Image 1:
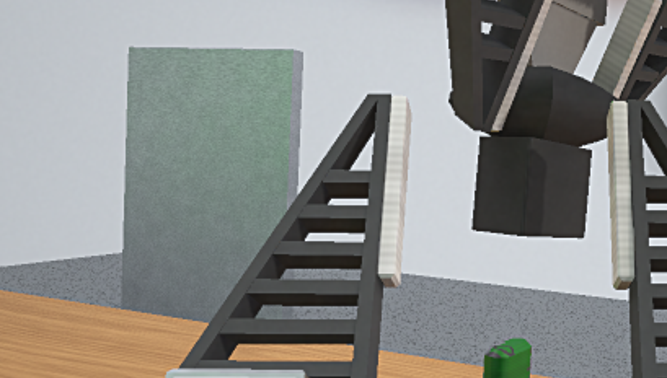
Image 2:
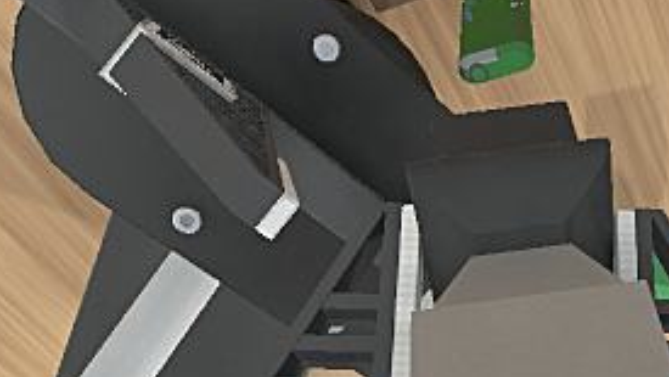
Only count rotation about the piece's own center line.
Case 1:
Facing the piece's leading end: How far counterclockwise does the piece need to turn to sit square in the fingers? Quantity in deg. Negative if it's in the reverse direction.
7
